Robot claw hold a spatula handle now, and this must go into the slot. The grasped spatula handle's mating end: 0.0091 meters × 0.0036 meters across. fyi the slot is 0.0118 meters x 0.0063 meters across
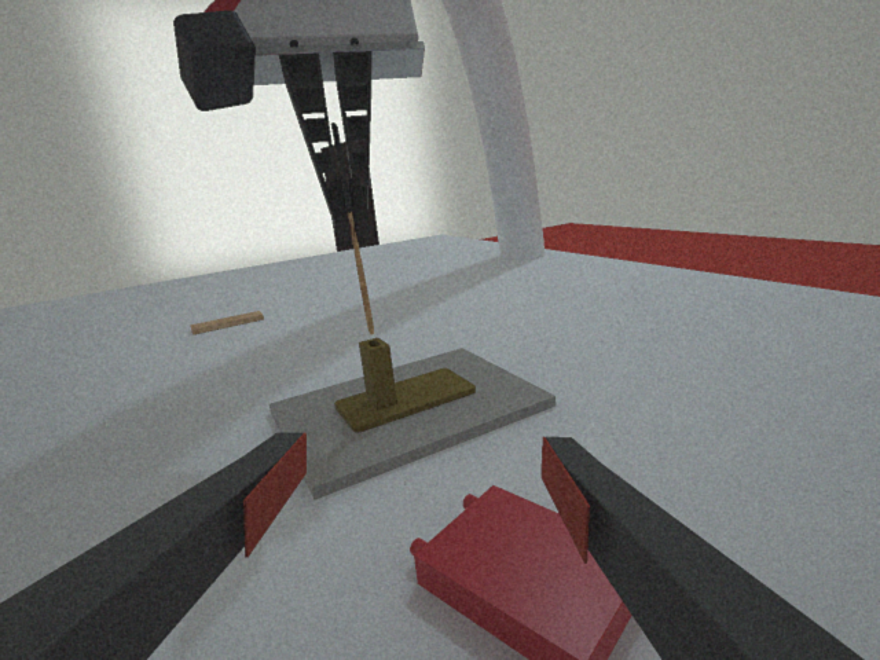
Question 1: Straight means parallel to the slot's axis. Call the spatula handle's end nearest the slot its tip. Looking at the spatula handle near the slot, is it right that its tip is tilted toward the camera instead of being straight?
No

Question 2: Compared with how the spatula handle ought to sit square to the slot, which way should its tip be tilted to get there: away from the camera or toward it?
Toward it

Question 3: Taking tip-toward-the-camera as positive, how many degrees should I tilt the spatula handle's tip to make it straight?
8 degrees

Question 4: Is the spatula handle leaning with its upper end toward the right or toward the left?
Its upper end is leaning toward the left.
